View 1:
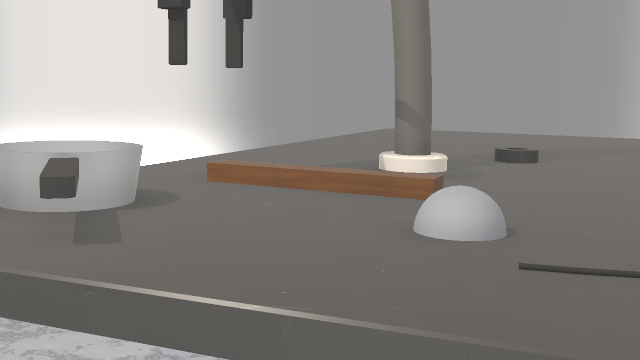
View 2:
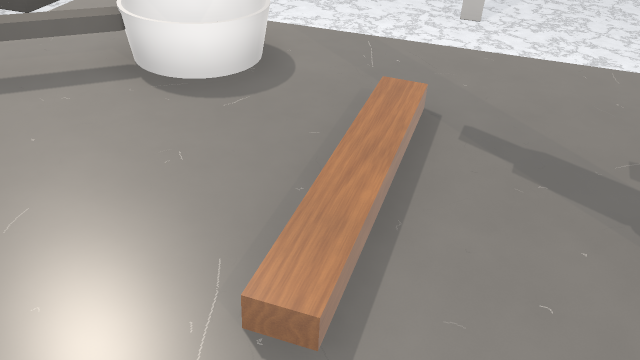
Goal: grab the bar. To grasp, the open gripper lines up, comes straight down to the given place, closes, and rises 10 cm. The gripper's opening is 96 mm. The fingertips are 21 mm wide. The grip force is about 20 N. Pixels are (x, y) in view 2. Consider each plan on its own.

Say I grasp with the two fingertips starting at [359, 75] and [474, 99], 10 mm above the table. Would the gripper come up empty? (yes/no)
yes

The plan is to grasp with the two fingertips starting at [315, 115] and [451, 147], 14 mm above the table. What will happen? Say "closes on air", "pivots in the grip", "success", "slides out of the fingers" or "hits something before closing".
success
